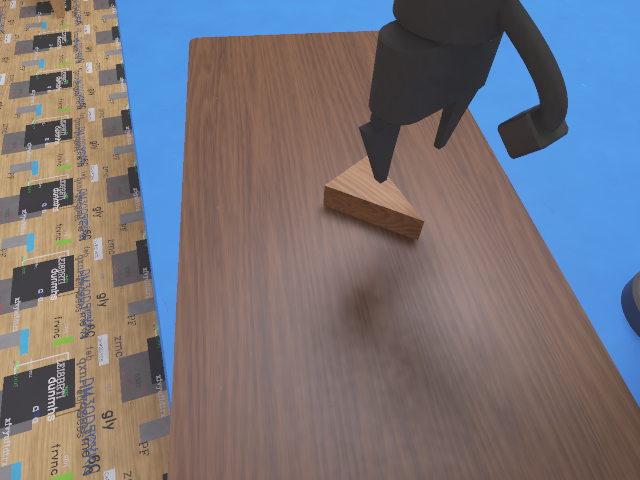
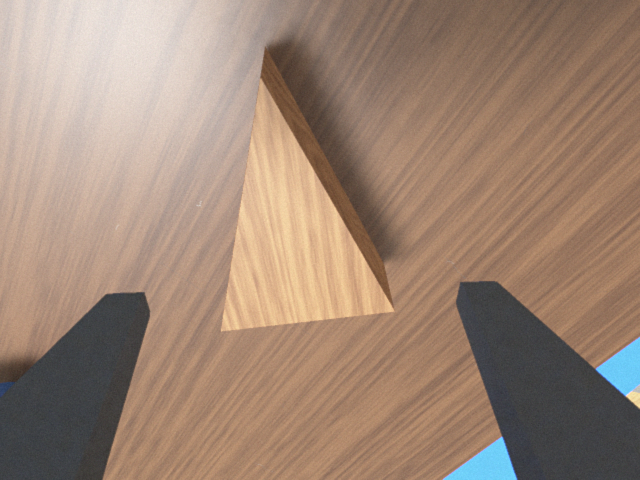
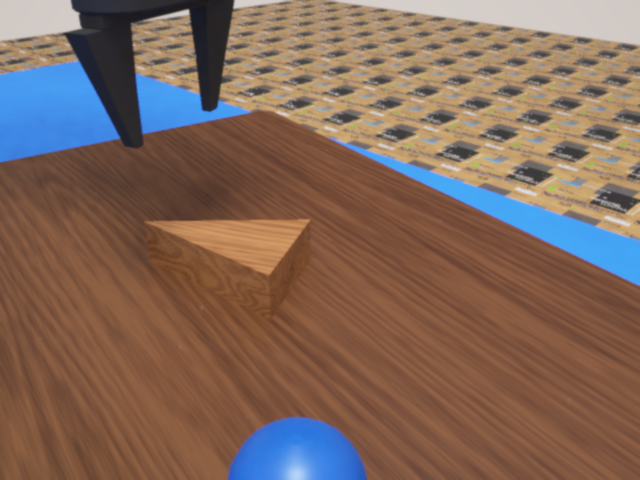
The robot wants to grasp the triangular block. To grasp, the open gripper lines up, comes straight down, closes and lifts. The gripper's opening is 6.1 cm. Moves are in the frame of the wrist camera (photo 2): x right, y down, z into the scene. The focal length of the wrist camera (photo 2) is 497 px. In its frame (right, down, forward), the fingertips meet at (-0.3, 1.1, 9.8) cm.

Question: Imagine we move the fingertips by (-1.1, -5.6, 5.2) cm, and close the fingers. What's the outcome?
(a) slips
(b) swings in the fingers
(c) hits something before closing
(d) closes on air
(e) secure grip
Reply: e

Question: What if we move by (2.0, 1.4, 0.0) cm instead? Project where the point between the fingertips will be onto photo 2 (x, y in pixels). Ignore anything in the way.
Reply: (404, 369)

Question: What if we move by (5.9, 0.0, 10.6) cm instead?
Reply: (456, 267)

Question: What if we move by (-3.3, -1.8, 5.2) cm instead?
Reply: (201, 216)
